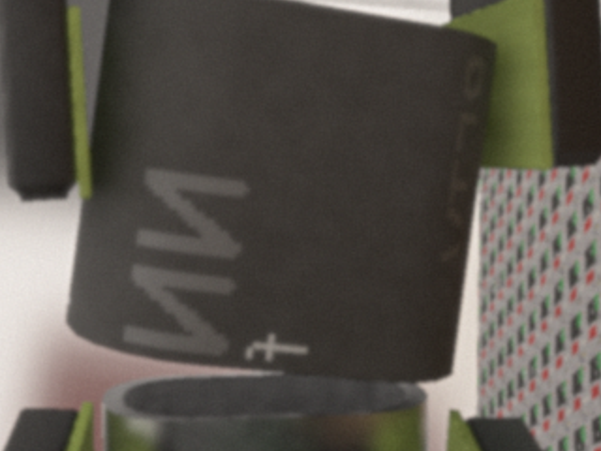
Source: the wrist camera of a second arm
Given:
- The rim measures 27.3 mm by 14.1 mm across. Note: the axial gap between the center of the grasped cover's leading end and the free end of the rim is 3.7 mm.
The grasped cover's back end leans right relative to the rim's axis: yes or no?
Yes
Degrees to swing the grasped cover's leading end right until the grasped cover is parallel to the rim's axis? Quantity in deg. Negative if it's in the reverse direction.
+8
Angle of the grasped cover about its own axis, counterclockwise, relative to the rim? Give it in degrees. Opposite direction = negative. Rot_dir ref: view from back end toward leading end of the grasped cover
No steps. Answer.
+6
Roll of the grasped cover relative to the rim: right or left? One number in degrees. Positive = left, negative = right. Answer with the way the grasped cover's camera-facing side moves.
-6
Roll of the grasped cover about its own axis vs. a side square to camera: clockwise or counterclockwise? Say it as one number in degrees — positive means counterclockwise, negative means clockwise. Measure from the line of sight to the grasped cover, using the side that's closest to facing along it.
+16
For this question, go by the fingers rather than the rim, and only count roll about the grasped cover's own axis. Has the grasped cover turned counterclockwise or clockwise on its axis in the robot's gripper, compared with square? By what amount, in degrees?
Counterclockwise, 4°
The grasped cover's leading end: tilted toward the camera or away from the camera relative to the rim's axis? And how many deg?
Toward, 1°
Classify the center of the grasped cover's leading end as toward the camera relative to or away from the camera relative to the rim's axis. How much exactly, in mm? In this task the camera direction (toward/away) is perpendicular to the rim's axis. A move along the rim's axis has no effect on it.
Away, 2.2 mm
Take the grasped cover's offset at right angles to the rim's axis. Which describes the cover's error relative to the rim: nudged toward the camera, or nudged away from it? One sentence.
It's nudged away from the camera.
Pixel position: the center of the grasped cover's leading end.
x=259, y=343
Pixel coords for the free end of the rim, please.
x=264, y=392
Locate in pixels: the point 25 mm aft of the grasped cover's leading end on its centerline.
x=298, y=59
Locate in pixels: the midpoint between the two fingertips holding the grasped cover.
x=295, y=180
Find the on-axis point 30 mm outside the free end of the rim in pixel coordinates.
x=259, y=39
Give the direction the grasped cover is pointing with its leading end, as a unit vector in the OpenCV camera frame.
[-0.14, 0.99, 0.00]
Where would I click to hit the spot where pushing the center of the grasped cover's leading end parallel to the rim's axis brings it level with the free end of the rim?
x=259, y=385
